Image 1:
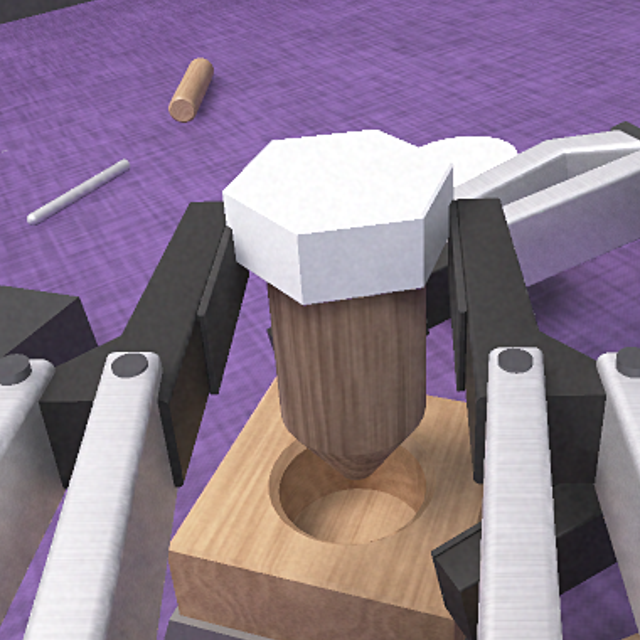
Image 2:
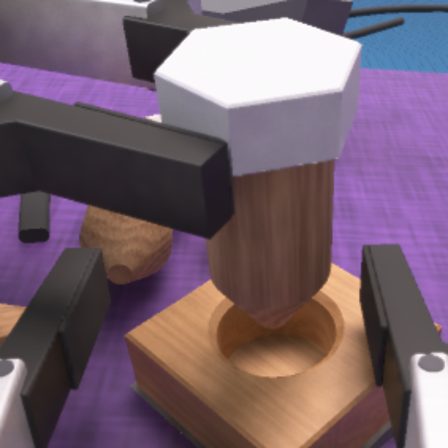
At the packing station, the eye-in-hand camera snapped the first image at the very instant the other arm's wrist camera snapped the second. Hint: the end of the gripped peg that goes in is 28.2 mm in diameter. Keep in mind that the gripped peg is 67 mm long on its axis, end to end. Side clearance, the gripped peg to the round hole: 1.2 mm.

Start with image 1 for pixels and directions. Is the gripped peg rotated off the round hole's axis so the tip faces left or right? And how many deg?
0.2° right

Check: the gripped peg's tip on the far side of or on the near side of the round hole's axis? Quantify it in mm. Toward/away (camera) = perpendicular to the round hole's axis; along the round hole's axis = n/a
0.3 mm to the near side

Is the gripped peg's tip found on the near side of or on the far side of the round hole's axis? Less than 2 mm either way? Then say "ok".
ok

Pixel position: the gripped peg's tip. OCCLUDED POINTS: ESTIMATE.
[357, 467]

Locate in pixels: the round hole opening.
[352, 478]

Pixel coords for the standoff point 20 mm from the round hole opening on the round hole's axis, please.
[348, 404]

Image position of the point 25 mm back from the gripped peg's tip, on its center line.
[351, 371]

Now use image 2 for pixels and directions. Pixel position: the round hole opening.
[275, 325]

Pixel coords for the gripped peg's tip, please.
[272, 318]

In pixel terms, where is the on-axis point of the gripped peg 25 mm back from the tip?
[268, 237]

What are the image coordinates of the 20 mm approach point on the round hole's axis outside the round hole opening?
[272, 264]

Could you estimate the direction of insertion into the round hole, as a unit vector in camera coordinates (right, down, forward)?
[0.03, 0.74, 0.67]

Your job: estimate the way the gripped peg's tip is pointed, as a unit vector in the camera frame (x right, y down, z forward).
[0.03, 0.74, 0.67]

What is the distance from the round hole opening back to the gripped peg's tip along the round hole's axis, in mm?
3.3

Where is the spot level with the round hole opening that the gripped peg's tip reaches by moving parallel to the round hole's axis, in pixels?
[273, 327]

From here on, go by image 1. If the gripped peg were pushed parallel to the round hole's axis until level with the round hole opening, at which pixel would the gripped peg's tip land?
[357, 479]
